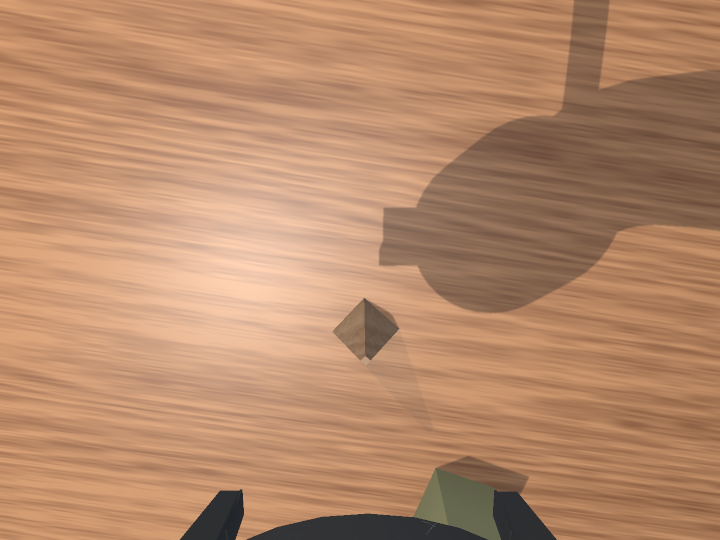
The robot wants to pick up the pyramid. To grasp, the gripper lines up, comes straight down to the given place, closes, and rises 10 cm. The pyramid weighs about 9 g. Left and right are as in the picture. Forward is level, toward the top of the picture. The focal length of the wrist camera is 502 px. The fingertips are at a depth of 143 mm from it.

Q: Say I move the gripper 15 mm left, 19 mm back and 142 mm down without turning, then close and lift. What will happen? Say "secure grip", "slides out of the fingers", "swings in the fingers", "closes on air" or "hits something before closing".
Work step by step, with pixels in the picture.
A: Open fingertips: (279, 361) and (404, 361)
Their height above the table: 24 mm
Way in: clear.
The fingers overlap it by 13 mm from their tips.
They meet a corner or a slope.
That's too steep for friction to hold.
Answer: slides out of the fingers
